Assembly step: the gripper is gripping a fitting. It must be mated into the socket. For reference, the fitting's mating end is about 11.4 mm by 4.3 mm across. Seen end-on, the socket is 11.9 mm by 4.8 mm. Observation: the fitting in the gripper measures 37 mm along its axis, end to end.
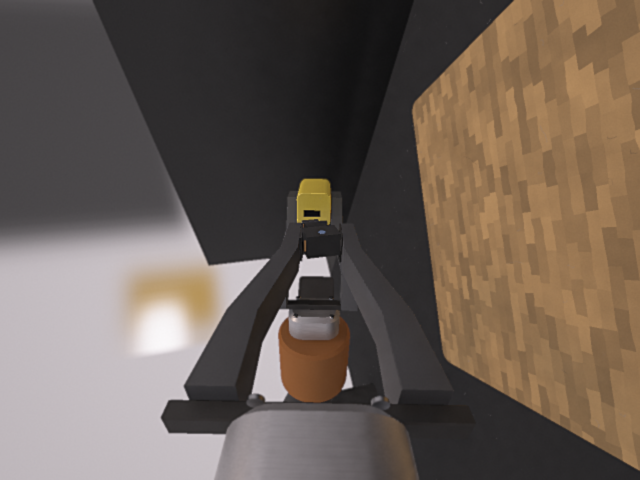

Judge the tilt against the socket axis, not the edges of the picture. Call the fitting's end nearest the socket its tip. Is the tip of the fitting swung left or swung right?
It's swung left.
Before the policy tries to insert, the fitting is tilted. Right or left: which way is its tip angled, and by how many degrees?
Left, 15 degrees
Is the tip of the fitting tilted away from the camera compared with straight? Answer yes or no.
yes
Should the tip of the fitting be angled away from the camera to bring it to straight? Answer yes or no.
no
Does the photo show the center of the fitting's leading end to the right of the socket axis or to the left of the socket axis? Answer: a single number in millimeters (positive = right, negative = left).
-1.0
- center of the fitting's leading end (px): (309, 222)
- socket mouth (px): (311, 213)
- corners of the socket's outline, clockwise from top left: (303, 210), (320, 210), (320, 216), (303, 216)
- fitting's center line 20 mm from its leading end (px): (316, 234)
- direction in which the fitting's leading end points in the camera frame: [-0.26, -0.43, 0.87]
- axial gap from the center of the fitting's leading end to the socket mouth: 12.9 mm
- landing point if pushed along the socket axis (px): (310, 215)
